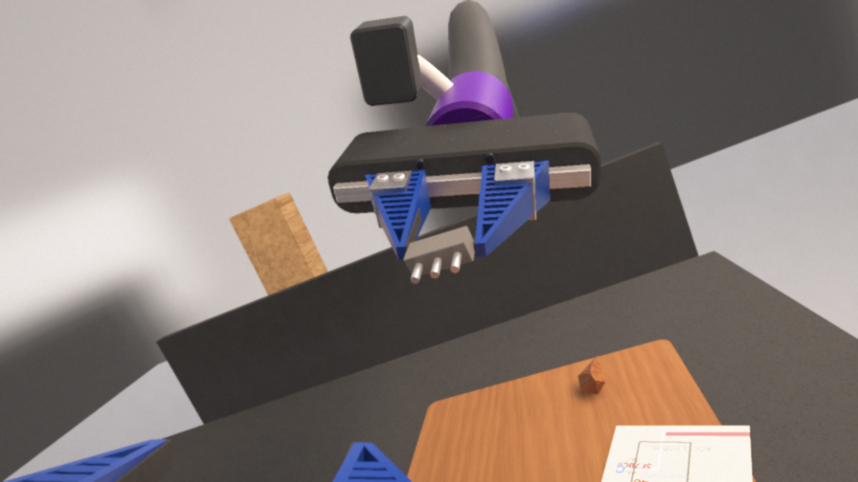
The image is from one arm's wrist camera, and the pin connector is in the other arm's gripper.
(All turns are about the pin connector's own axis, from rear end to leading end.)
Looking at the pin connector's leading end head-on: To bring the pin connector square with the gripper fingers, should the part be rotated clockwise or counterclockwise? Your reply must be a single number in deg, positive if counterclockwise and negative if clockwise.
-15.7
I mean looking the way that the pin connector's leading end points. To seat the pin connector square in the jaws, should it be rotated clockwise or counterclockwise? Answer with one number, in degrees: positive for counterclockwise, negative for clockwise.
15.7
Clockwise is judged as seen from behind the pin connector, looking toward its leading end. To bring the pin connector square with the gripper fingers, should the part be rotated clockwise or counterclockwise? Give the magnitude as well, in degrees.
counterclockwise, 15.7 deg
